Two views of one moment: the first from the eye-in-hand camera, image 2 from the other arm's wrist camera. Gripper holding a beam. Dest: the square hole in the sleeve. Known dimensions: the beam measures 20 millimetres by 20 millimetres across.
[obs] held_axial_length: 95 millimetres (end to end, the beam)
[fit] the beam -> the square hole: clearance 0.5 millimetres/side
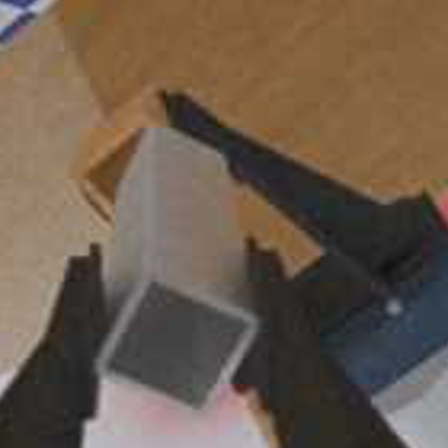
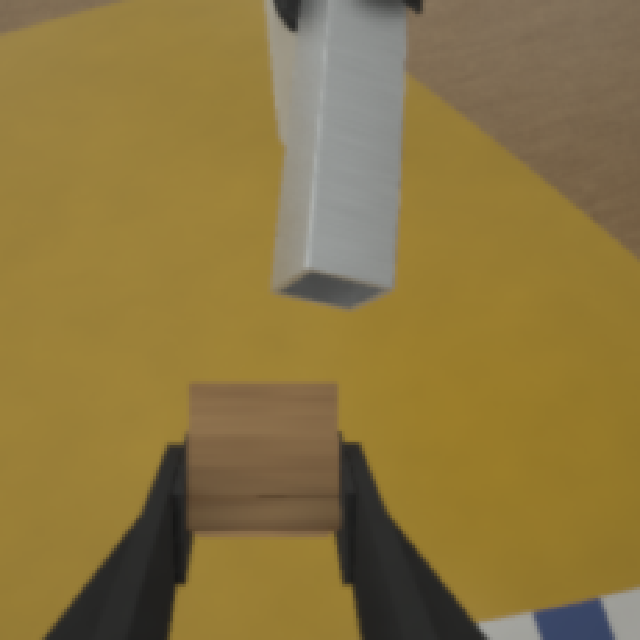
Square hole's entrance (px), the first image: (139, 179)
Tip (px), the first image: (170, 174)
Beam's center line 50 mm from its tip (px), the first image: (173, 245)
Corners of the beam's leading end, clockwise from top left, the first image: (151, 119), (226, 155), (189, 226), (115, 192)
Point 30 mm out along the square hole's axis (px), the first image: (126, 224)
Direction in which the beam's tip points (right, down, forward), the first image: [0.02, -0.24, 0.97]
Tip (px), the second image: (330, 290)
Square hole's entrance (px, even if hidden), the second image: (263, 396)
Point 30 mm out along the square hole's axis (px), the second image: (261, 254)
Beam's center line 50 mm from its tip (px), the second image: (347, 82)
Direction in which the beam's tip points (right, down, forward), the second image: [-0.11, 0.96, -0.25]
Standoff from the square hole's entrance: 22.2 mm
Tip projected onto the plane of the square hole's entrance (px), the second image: (334, 396)
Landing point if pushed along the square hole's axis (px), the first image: (177, 144)
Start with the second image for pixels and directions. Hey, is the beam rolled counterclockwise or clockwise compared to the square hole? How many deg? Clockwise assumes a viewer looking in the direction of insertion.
Counterclockwise, 22°
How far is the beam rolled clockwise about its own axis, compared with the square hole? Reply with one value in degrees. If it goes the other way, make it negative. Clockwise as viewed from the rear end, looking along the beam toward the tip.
-22
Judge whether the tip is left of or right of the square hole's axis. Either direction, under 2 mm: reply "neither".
Right
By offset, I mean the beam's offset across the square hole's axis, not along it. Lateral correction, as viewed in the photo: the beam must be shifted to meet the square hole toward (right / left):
Left
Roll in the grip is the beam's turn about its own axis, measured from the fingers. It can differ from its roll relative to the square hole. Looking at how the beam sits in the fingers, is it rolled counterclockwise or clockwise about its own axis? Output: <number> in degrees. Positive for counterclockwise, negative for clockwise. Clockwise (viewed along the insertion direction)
-28
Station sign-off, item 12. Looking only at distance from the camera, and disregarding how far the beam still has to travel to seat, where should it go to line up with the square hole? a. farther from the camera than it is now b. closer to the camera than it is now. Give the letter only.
b
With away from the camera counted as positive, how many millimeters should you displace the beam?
-1.6 mm
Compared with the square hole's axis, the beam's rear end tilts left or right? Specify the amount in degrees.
Right, 6°
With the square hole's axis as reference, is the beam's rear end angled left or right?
Right
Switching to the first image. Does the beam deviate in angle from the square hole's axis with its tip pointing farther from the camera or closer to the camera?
Farther
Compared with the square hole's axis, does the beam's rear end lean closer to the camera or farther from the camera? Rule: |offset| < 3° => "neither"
Closer
